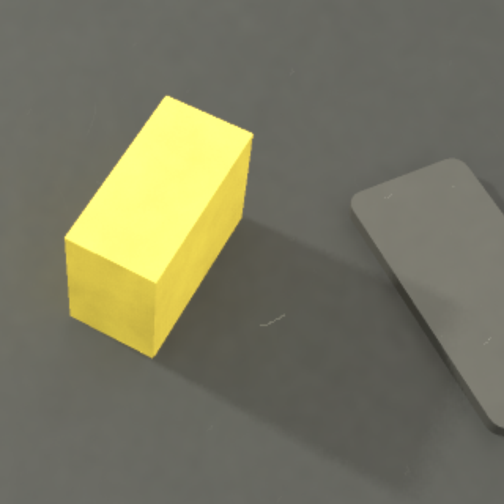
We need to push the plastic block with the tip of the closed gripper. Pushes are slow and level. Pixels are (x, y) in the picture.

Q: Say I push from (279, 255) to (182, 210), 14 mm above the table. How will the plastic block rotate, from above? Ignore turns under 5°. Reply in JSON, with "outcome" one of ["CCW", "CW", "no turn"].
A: {"outcome": "CCW"}
